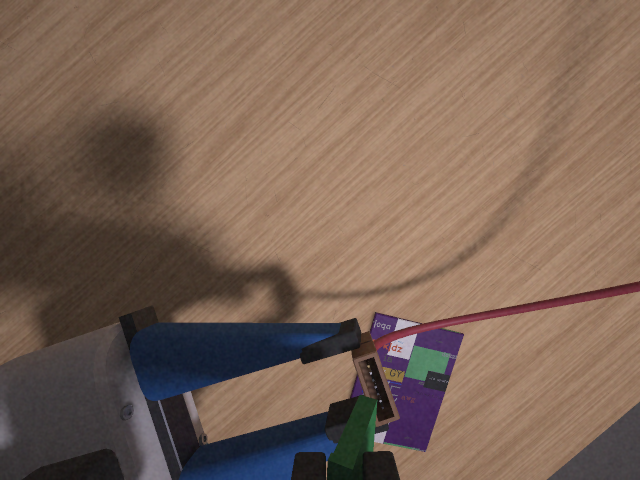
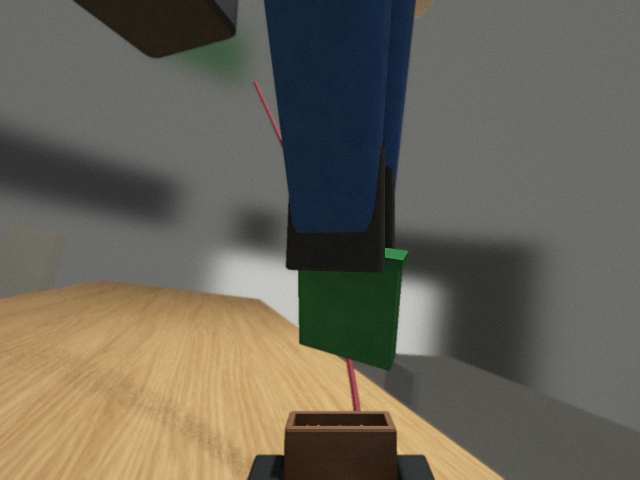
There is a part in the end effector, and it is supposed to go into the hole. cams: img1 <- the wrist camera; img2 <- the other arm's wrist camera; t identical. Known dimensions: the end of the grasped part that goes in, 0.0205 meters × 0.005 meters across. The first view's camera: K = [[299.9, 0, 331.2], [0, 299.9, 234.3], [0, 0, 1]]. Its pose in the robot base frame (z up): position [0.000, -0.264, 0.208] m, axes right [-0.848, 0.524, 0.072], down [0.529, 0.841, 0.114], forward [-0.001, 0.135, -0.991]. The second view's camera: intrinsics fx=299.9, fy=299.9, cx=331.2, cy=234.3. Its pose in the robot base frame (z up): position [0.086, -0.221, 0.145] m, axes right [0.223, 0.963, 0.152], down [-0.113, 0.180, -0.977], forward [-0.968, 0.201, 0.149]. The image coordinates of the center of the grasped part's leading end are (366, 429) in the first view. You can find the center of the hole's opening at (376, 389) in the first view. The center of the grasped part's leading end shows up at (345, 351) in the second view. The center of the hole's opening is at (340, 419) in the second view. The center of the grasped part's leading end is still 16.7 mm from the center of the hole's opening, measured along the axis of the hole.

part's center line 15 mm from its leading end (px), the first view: (350, 474)
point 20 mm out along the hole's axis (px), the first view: (386, 425)
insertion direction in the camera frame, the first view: [0.01, 0.02, 1.00]
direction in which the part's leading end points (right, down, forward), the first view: [0.36, -0.12, 0.92]
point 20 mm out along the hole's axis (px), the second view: (339, 330)
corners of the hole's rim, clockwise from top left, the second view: (295, 413), (384, 413), (388, 425), (292, 425)
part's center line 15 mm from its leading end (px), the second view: (347, 288)
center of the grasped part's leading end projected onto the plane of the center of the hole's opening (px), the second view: (346, 433)
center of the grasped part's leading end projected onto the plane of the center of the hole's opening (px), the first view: (361, 398)
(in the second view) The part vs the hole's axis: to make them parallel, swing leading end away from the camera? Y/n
no
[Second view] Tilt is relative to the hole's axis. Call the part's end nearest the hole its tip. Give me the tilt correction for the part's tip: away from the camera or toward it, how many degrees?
Toward the camera, 22.3°
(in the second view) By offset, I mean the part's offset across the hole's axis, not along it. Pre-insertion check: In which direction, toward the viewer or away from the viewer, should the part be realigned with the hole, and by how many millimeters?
Away from the viewer, 6 mm
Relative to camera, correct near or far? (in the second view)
Far
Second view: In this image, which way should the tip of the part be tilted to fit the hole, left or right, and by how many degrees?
Right, 1.6 degrees
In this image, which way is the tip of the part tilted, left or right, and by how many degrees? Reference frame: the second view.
Left, 1.6 degrees
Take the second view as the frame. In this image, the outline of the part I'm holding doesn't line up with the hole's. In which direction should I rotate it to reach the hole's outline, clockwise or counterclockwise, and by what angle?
Counterclockwise, 23.6°.
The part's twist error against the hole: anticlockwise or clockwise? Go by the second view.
The twist error is clockwise.
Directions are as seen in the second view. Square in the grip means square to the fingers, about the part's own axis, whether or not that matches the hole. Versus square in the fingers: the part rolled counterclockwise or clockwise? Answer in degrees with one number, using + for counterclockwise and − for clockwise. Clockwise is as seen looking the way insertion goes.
-3.8
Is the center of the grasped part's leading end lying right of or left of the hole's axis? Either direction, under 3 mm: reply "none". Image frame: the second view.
none
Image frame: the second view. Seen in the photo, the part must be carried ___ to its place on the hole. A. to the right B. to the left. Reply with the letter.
B
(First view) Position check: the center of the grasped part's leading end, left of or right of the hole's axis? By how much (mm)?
left, 6 mm
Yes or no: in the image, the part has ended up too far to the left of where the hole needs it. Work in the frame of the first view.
Yes
